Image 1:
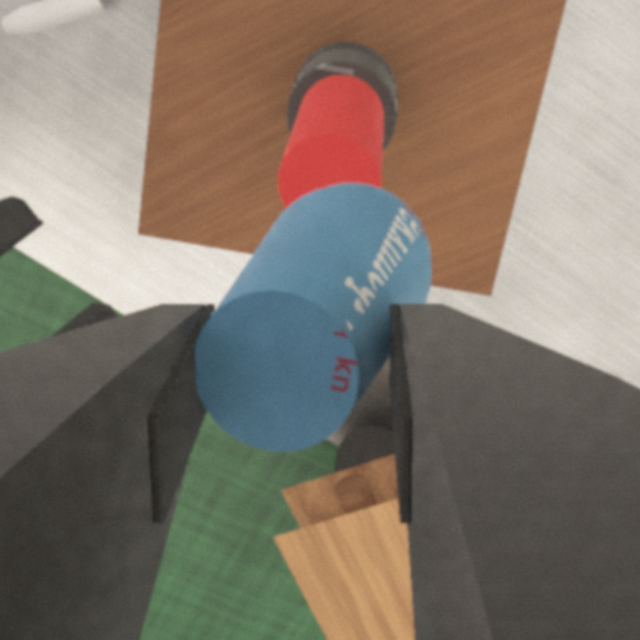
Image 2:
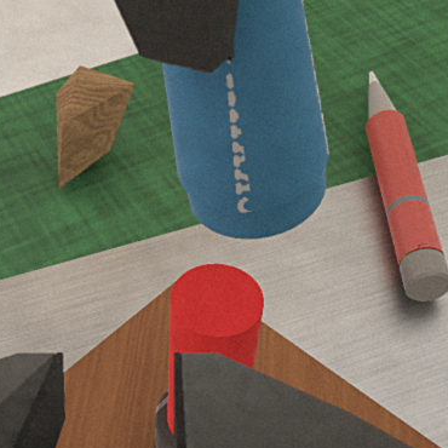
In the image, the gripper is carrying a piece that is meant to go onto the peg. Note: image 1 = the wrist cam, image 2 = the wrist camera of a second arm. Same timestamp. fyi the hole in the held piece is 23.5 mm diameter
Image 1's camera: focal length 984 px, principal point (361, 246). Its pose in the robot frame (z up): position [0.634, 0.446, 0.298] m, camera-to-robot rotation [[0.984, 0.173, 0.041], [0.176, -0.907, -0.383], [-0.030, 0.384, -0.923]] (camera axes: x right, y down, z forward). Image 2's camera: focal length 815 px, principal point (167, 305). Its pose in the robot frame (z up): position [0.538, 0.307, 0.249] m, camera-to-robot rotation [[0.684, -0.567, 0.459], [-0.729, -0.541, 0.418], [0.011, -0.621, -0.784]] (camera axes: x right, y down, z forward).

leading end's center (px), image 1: (354, 258)
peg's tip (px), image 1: (329, 183)
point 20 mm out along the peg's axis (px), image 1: (323, 217)
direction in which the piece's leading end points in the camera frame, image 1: [0.15, -0.22, 0.96]
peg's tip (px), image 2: (217, 298)
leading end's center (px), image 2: (256, 188)
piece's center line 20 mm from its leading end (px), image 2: (244, 111)
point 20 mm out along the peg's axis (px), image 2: (222, 239)
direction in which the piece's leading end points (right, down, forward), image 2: [0.20, 0.60, 0.78]
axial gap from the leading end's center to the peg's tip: 32 mm
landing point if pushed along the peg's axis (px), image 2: (243, 287)
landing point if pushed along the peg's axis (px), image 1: (359, 199)

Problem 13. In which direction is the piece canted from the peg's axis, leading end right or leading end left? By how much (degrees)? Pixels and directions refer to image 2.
11.9° right

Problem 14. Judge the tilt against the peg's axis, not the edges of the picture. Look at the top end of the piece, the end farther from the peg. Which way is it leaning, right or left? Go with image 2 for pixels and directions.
Left

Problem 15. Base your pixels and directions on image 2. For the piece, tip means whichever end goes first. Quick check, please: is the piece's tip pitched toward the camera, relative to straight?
No

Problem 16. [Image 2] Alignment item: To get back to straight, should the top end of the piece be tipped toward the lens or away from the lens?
The top end should be tipped 2.4° away from the lens.

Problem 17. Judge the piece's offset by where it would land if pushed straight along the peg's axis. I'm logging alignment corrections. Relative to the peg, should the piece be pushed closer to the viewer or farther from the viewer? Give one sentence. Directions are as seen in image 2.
It should be pushed closer to the viewer.

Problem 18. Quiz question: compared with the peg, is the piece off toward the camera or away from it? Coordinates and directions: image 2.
Away from it

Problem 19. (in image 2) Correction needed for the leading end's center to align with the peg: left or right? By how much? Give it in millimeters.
6 mm left

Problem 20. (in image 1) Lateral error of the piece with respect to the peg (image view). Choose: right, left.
Right

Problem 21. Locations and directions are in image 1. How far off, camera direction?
3 mm too far from the camera.
